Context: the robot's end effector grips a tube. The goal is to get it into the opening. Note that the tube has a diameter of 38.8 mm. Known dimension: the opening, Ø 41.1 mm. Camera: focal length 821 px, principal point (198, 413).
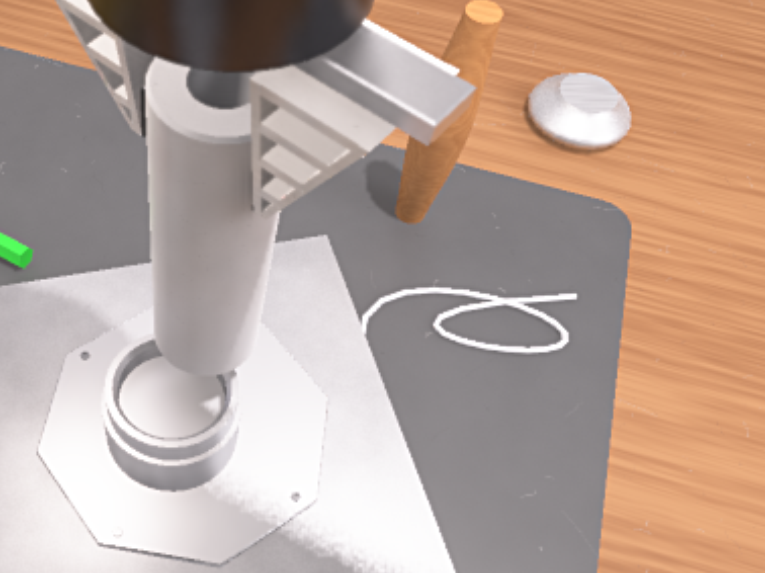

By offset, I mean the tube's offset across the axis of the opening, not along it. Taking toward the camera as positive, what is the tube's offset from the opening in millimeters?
-17.9 mm
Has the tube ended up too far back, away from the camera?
Yes
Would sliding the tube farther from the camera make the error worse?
Yes
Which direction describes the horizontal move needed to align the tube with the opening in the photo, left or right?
Left
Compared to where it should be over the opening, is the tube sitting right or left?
right
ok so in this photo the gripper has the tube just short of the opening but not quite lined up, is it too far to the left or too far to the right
too far to the right
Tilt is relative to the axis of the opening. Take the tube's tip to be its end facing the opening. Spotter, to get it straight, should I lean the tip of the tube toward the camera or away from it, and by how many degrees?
Toward the camera, 2°
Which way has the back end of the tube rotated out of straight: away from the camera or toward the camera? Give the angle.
Toward the camera, 2°
